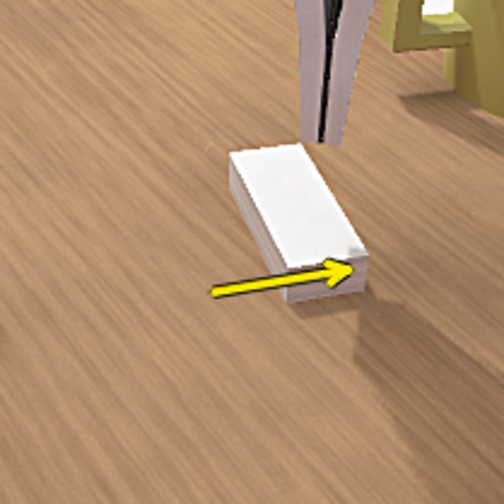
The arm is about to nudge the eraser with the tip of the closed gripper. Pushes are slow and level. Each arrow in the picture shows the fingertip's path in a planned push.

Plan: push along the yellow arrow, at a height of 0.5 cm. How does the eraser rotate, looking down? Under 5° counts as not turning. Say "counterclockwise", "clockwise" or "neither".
counterclockwise
